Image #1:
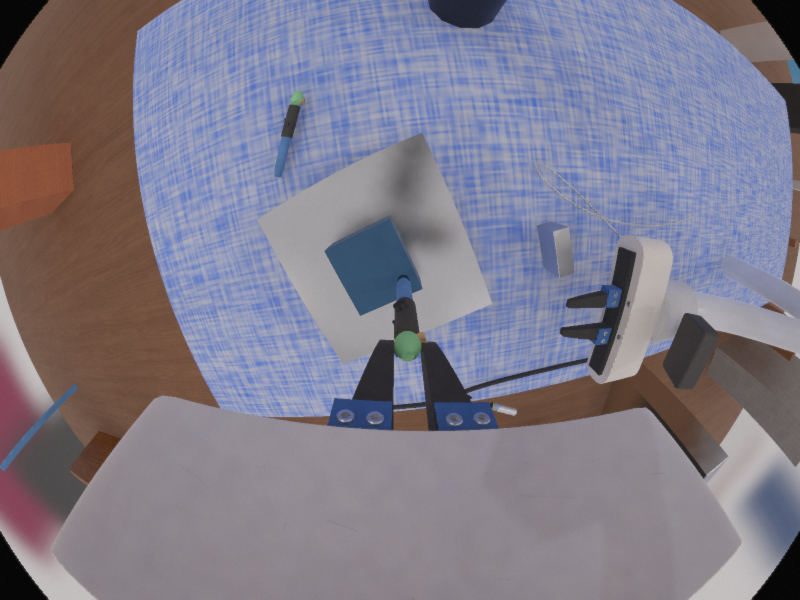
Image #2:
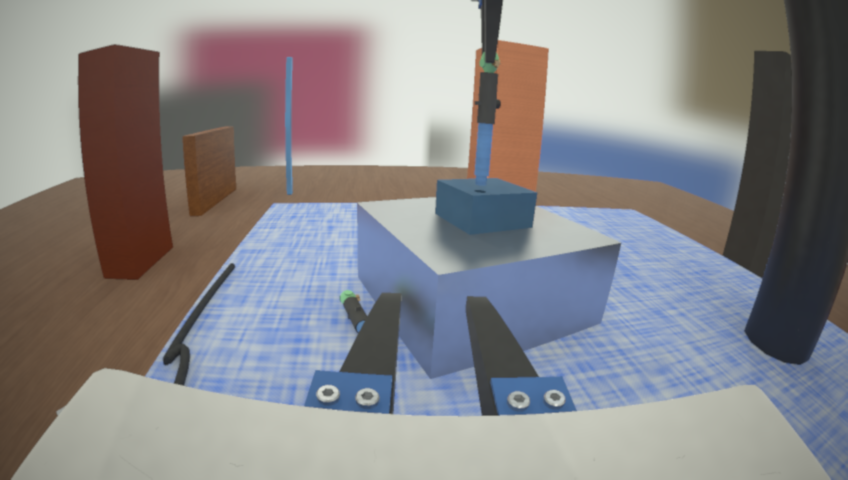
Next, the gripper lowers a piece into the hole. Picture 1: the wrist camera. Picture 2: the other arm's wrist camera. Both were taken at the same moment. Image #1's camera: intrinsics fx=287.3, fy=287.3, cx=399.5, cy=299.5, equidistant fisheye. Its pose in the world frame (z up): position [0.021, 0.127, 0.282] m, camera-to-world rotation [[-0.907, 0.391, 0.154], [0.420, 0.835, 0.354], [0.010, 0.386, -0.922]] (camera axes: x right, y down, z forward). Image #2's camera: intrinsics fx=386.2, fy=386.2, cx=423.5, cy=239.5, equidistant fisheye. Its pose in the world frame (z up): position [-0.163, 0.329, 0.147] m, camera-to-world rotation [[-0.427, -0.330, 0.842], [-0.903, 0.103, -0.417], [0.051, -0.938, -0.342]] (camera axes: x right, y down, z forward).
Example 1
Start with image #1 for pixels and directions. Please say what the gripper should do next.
It's lined up and straight, so guide it straight in.

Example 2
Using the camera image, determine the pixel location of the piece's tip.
[403, 282]

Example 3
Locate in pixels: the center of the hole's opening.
[403, 280]

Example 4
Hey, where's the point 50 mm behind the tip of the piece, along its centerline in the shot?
[405, 314]

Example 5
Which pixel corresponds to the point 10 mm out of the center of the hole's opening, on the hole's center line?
[403, 285]

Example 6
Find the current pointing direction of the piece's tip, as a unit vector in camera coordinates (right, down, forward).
[-0.01, -0.39, 0.92]

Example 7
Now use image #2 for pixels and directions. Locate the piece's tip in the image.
[480, 184]

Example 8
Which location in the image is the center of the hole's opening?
[480, 191]

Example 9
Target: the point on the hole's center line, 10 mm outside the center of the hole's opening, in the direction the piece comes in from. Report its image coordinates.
[481, 176]

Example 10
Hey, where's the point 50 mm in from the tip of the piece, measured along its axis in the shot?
[486, 108]

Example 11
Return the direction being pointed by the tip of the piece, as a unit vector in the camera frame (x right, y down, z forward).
[-0.05, 0.94, 0.34]

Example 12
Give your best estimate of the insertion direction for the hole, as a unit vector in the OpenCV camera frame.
[-0.05, 0.94, 0.34]

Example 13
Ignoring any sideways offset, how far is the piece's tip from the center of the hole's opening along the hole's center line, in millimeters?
4.7 mm

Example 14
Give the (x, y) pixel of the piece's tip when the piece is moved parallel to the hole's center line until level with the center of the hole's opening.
[480, 191]

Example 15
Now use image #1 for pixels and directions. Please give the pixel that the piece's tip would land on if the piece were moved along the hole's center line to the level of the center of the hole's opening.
[403, 280]
